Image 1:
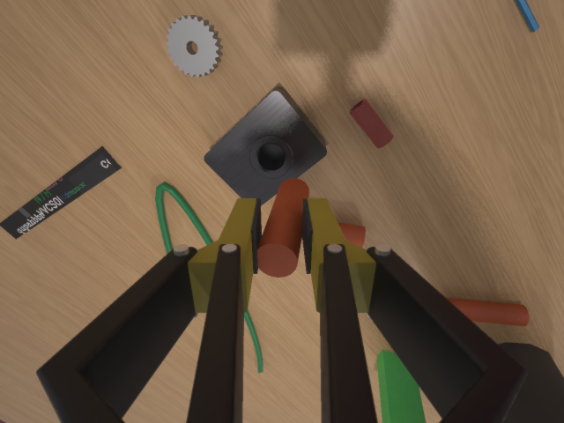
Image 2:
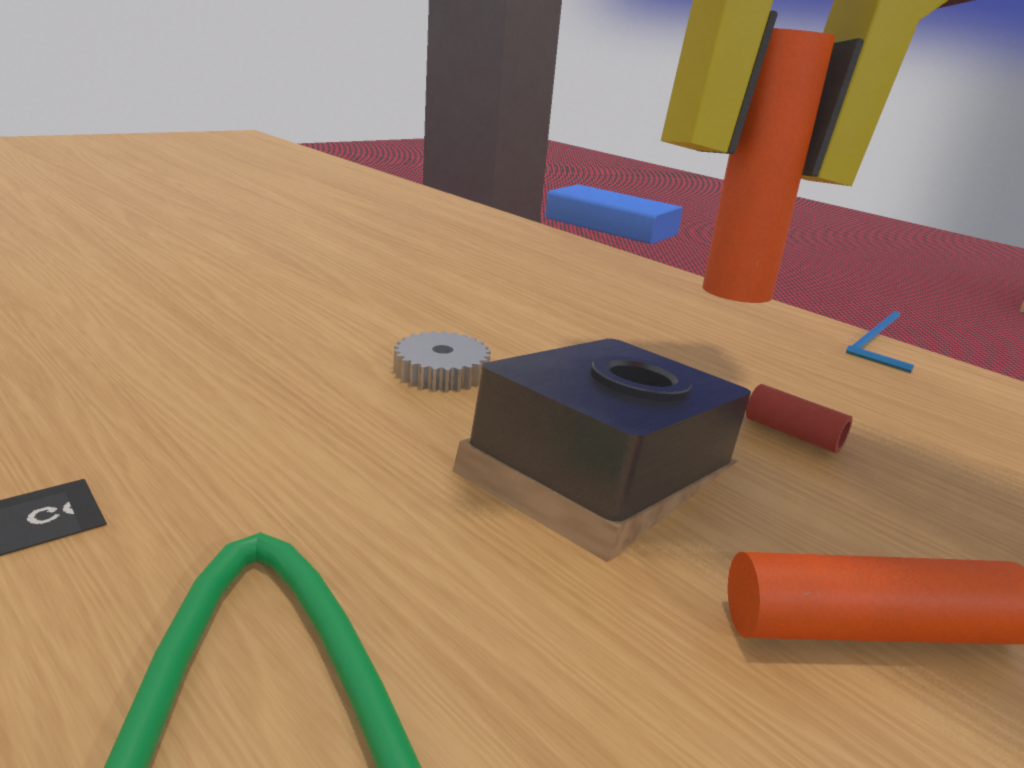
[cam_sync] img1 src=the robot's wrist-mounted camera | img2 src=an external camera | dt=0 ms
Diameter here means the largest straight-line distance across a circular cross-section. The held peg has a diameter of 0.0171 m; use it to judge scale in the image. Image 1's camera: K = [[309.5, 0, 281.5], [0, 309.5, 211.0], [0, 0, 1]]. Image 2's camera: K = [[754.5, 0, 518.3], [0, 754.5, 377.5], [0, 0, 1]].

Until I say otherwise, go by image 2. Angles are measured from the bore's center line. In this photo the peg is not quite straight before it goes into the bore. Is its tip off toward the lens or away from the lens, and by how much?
Away from the lens, 5°
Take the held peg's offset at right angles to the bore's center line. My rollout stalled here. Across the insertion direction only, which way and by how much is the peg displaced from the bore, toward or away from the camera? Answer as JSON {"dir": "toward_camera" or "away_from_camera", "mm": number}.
{"dir": "toward_camera", "mm": 3.0}
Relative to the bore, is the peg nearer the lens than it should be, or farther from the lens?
Nearer
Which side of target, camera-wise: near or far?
Near.
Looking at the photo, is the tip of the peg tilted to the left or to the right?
To the right.
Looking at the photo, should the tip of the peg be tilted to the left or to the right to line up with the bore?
To the left.
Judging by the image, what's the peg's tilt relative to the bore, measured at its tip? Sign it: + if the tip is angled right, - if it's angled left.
3°
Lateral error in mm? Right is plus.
18.2 mm
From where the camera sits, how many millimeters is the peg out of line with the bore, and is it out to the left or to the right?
18.2 mm, to the right
